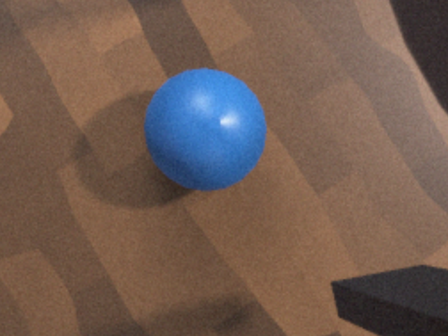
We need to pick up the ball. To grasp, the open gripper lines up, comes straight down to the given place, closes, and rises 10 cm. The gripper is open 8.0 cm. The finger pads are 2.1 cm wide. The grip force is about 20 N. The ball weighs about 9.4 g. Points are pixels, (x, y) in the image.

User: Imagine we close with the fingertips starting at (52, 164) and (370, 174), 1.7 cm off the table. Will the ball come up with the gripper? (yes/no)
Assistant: yes
